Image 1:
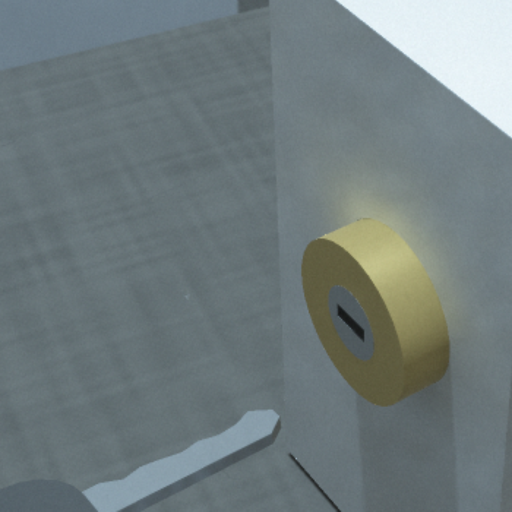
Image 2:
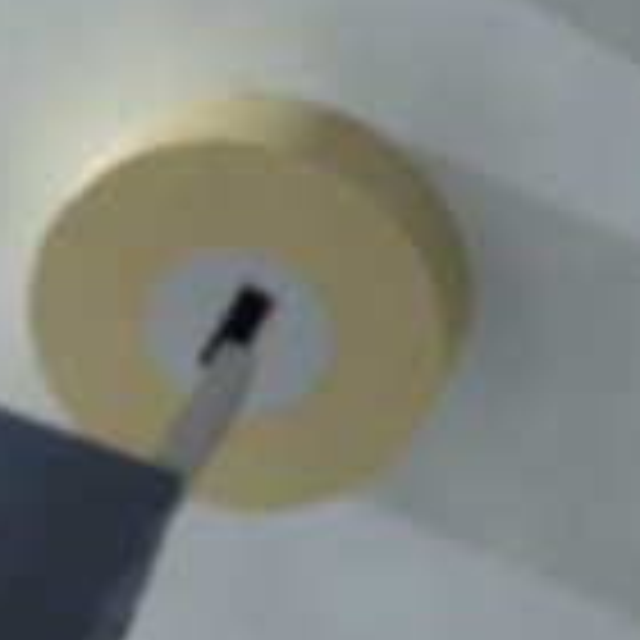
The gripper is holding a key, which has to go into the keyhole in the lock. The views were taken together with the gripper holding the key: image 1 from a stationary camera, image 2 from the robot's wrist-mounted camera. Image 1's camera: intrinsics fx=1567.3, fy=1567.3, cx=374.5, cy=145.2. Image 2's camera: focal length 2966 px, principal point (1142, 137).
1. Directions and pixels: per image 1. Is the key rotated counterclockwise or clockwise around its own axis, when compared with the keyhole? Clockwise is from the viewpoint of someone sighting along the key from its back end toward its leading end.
Counterclockwise
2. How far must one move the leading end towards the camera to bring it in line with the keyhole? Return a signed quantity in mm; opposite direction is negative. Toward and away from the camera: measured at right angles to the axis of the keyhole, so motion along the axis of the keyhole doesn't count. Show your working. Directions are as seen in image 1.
Image 1: leading end at (276, 418), keyhole at (350, 322)
Image 2: leading end at (237, 372), keyhole at (237, 331)
Let g be the gap along the axis, d the offset away from image 1's camera, and s the offset downward in image 1
s ≈ 8.2 mm
In image 1 it looks 16.3 mm out along the axis: 0.91 g + 0.41 d - 0.01 s = 16.3
In image 2 it looks 1.4 mm across the axis (right is positive): 0.78 d + 0.62 s = 1.4
Solving: g = 20.1 mm, d = -4.7 mm
Answer: -4.7
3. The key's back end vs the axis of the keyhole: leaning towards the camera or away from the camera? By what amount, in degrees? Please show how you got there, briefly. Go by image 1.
Leading end at (276, 418)
20 mm back along its center line: (160, 476)
If it were straight, that would be at (160, 476)
The difference has a component of 0.0 px towards the camera
At about 1.89 px/mm, that's 0.0 / 1.89 = 0.0 mm
Its back end leans asin(0.0 / 20) = 0° that way
Answer: 0°
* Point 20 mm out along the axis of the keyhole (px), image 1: (244, 374)
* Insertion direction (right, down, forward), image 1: [0.82, -0.34, 0.46]
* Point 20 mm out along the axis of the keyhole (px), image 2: (149, 468)
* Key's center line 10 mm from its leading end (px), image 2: (190, 448)
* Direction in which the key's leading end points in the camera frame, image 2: [0.00, -0.38, 0.92]
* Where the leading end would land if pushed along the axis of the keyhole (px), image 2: (318, 241)
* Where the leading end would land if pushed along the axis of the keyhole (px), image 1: (384, 364)
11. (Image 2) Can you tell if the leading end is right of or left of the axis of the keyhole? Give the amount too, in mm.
Right, 6.5 mm
